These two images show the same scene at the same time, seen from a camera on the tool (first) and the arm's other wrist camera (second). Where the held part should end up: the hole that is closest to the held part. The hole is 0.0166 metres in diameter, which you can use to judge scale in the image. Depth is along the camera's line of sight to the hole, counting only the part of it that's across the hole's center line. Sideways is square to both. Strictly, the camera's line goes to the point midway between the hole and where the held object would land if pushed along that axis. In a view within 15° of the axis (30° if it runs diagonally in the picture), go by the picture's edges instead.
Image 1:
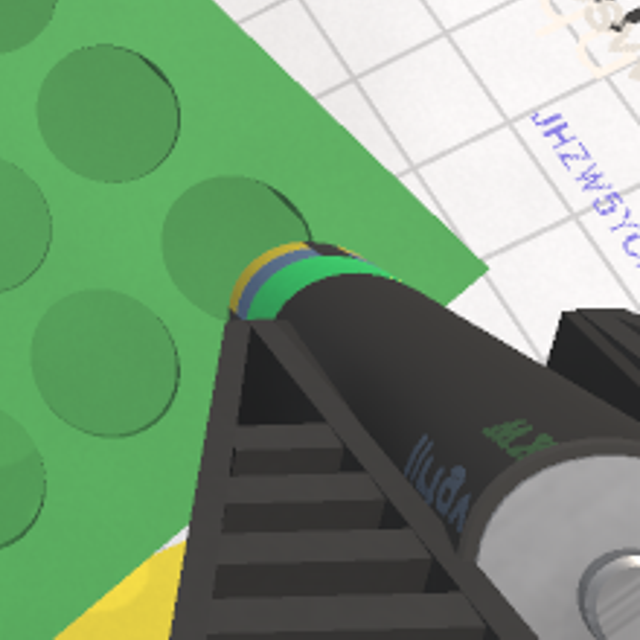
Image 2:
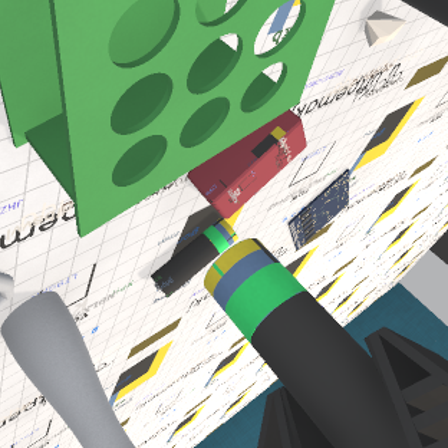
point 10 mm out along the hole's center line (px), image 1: [261, 256]
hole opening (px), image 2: [140, 161]
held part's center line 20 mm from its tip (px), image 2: [307, 349]
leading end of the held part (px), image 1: [314, 322]
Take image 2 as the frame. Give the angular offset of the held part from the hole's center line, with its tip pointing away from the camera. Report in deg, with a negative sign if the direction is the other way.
6
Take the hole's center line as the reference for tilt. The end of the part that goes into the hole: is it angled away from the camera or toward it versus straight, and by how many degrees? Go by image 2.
Away from the camera, 6°
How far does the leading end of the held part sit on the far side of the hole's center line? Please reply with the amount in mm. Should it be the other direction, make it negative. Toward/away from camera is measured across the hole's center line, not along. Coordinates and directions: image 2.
-4.0
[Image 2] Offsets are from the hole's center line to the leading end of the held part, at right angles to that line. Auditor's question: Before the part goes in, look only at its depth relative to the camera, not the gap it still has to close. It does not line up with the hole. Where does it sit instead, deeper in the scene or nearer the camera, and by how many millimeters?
Nearer the camera, 4.0 mm
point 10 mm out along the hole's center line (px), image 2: [166, 190]
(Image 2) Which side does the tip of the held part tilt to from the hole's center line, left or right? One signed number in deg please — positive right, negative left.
1
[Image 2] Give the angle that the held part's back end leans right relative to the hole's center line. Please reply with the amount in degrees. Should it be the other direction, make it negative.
-1
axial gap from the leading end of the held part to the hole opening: 32.2 mm
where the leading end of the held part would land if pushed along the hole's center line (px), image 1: [224, 280]
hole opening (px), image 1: [237, 248]
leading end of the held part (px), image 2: [231, 262]
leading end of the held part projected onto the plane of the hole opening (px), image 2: [134, 155]
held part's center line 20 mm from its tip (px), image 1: [397, 394]
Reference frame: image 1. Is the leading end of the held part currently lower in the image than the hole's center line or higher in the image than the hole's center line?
lower
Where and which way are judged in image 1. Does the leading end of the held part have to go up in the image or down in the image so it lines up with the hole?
up
